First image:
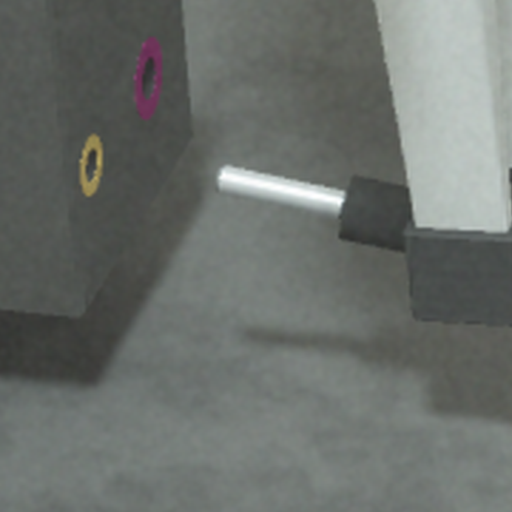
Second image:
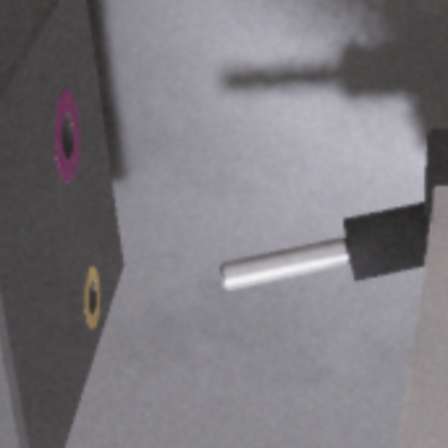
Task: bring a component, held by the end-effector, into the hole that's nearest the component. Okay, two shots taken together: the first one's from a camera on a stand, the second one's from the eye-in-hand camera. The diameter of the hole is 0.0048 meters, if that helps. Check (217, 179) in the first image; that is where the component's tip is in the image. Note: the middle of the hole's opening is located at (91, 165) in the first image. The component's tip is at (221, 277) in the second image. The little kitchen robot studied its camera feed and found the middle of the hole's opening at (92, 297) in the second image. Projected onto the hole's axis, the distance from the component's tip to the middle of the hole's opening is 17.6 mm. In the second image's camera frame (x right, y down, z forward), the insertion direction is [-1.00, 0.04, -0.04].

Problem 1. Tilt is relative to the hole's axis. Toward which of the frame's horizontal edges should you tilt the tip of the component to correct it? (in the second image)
Toward the top edge
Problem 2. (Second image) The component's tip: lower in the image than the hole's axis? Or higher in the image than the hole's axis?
Higher
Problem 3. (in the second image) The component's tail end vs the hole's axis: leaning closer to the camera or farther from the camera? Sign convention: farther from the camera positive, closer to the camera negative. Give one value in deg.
6
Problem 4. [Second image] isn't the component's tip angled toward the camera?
yes
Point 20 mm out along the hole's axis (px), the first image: (231, 178)
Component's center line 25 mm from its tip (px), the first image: (396, 217)
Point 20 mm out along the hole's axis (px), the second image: (238, 290)
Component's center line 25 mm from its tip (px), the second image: (397, 239)
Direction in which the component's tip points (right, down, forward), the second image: [-0.97, 0.18, -0.18]
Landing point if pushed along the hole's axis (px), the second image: (92, 283)
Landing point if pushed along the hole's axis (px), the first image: (95, 167)
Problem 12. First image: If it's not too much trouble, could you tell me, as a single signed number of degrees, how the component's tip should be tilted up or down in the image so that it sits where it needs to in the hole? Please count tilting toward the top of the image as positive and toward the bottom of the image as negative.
-7°
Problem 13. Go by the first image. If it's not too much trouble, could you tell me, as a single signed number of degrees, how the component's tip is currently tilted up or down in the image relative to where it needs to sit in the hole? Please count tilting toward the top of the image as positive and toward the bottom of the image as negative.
+7°
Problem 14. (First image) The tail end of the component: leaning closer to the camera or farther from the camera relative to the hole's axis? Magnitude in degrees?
Farther, 9°
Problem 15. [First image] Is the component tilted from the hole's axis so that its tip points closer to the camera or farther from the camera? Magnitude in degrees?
Closer, 9°
